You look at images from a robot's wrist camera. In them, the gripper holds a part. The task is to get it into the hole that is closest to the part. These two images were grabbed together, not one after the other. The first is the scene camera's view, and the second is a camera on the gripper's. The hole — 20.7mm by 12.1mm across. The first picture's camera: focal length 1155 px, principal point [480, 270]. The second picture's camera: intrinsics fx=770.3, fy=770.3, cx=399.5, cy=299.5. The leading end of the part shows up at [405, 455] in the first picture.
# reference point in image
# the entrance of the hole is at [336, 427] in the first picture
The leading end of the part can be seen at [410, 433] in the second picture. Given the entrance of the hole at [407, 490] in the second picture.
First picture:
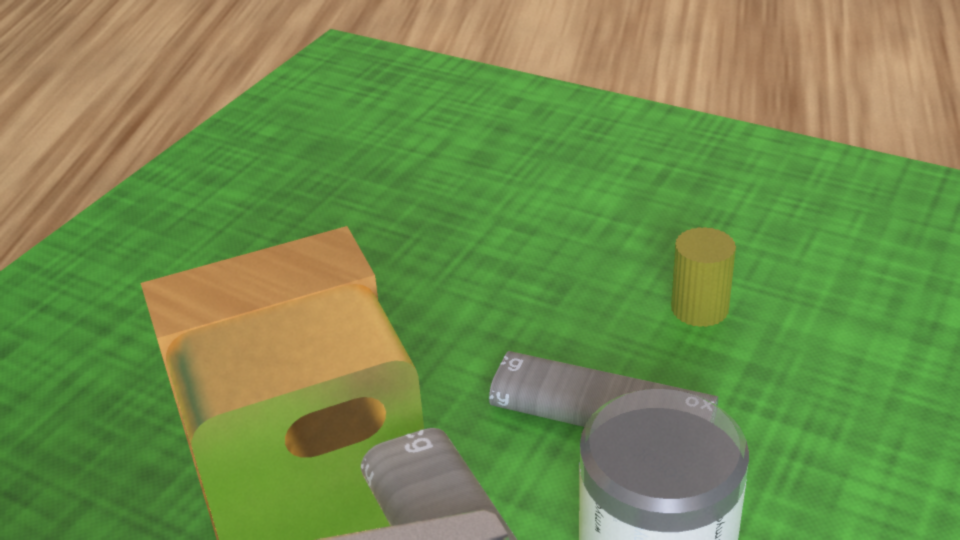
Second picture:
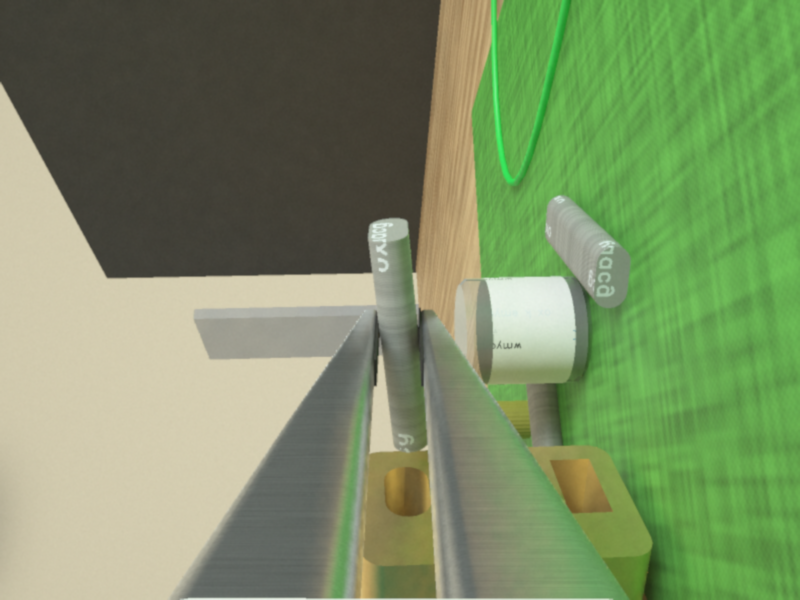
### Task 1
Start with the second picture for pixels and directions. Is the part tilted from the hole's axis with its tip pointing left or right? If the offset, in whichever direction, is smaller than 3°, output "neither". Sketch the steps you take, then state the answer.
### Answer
Tip at [410, 433]
50 mm back along its center line: [391, 262]
If it were straight, that would be at [412, 264]
The difference has a component of 20.6 px left
At about 4.04 px/mm, that's 20.6 / 4.04 = 5.1 mm
Its tail end leans asin(5.1 / 50) = 6° that way, so its tip points right
Final answer: right
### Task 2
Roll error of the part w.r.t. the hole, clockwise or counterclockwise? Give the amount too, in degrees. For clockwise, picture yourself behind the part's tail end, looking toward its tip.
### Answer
clockwise, 3°
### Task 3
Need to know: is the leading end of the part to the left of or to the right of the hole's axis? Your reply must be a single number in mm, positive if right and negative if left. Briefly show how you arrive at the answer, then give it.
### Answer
Tip at [410, 433], hole at [407, 490]
Gap along the axis ≈ 11.2 mm
Pushed straight in, it lands at [410, 466]
Its miss has a component of 3.0 px right
Scale that way ≈ 3.65 px/mm
Offset = 3.0 / 3.65 = 0.8 mm
Final answer: +0.8
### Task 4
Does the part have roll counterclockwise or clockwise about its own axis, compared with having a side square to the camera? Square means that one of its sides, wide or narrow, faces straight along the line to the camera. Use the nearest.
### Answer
clockwise
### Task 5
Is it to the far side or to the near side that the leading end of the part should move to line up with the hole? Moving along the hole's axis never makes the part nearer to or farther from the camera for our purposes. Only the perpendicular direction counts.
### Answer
near side
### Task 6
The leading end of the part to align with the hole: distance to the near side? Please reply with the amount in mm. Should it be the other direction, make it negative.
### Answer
+10.4
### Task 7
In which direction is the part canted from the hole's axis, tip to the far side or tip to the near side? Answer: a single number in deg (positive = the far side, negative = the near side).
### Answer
-2
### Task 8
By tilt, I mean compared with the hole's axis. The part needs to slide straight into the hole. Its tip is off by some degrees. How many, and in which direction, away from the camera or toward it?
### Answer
2 degrees, toward the camera.
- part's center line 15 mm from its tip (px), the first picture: [435, 503]
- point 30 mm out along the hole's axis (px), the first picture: [385, 539]
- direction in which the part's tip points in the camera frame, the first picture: [-0.41, -0.47, 0.78]
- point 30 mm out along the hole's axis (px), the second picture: [407, 394]
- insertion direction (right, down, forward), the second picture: [0.00, 0.91, 0.42]
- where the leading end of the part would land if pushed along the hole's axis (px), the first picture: [386, 417]
